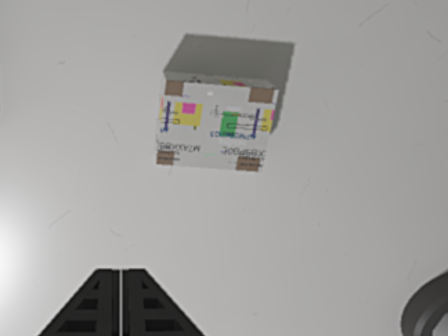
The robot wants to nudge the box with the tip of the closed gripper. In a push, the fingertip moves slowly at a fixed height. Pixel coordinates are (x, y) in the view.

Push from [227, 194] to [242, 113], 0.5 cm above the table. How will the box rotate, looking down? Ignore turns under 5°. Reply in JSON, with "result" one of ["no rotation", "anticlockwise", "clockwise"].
{"result": "anticlockwise"}
